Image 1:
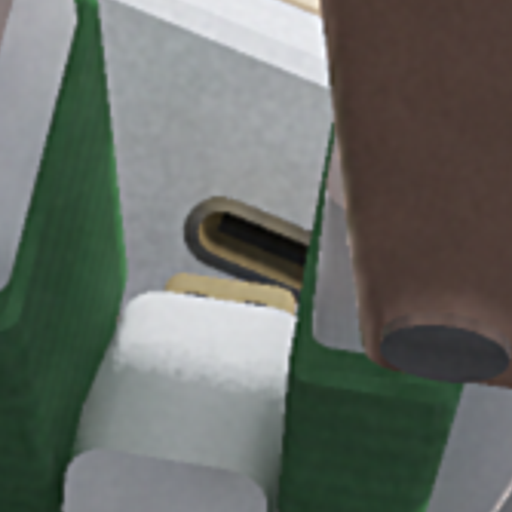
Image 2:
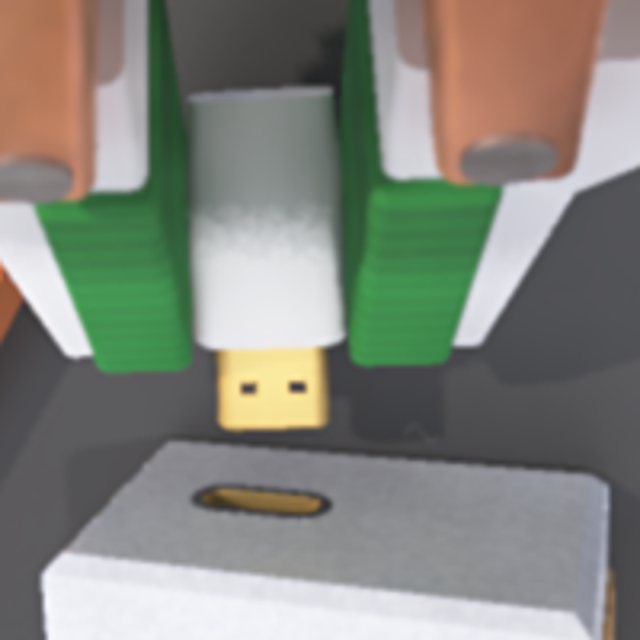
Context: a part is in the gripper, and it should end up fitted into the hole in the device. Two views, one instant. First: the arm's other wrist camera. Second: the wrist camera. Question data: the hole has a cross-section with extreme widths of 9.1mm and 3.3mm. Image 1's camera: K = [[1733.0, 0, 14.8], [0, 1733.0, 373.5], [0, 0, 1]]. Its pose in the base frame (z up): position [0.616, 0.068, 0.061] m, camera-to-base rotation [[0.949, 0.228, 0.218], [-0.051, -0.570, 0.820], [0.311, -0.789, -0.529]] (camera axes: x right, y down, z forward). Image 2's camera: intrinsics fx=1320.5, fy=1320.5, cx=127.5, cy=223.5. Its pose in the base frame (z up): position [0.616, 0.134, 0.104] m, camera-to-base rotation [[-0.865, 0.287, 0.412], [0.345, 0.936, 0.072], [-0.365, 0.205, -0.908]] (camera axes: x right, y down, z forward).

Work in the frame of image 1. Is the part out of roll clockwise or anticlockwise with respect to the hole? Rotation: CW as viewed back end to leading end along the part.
anticlockwise

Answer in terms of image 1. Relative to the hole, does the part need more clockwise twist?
Yes.

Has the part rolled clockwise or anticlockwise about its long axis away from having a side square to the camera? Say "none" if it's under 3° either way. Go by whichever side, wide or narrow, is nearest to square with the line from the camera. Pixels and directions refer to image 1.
anticlockwise

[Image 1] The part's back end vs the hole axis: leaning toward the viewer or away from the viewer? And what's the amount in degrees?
0°

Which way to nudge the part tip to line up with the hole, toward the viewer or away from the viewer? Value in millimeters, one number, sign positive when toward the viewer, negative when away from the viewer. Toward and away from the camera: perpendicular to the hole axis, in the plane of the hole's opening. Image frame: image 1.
1

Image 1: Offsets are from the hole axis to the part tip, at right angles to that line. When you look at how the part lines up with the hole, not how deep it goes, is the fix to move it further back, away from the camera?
No
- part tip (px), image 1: [230, 296]
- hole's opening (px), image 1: [263, 250]
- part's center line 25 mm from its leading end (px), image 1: [164, 508]
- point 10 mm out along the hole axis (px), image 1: [243, 317]
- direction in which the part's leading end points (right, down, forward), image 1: [0.24, -0.47, 0.85]
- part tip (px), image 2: [274, 424]
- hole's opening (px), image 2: [260, 501]
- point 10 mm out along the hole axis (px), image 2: [255, 376]
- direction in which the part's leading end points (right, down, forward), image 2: [0.07, 0.98, 0.20]
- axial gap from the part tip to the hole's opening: 6 mm
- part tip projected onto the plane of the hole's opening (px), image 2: [277, 497]
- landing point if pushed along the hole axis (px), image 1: [242, 257]
